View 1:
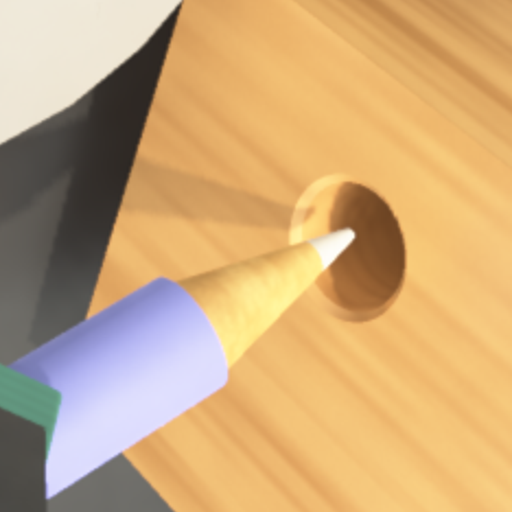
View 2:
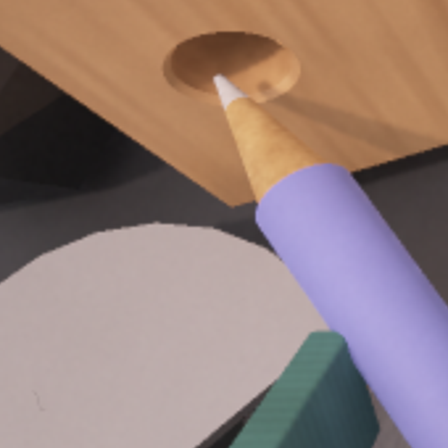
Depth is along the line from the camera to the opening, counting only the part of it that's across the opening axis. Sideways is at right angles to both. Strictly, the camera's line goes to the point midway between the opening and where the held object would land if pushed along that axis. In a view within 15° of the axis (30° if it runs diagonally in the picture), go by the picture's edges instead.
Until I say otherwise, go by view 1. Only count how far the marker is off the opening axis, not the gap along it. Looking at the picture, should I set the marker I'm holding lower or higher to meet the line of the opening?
lower

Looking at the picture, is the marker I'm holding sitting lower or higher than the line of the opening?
higher

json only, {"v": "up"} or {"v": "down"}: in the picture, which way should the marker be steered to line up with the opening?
{"v": "down"}

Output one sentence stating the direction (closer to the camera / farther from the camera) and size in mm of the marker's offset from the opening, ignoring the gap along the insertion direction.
The marker is 1.8 mm closer to the camera.

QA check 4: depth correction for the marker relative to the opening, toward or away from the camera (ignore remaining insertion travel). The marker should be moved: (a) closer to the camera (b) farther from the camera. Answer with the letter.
b

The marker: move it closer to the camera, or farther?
Farther

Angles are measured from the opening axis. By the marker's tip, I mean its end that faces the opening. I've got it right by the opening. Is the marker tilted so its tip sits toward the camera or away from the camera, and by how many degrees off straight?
Tip toward the camera, 18°

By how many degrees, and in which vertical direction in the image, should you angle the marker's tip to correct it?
12° down
